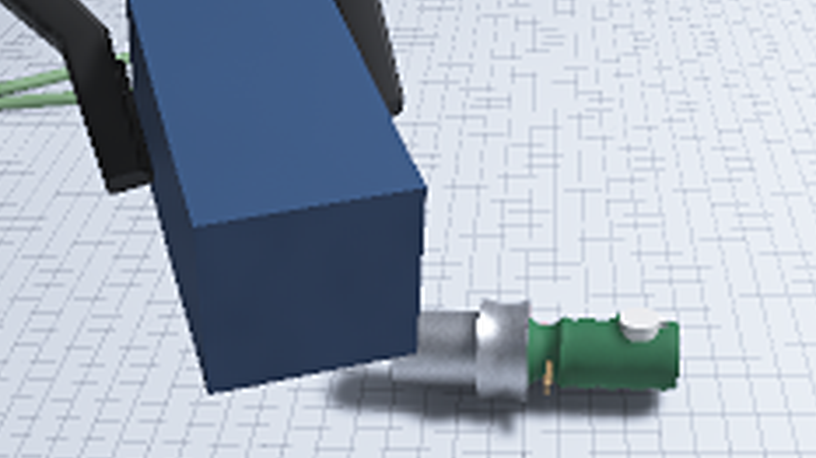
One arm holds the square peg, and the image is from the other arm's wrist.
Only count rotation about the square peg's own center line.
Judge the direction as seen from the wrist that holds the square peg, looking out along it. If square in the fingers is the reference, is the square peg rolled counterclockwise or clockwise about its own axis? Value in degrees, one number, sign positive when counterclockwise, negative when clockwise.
8
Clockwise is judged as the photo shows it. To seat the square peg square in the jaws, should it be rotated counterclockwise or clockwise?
counterclockwise
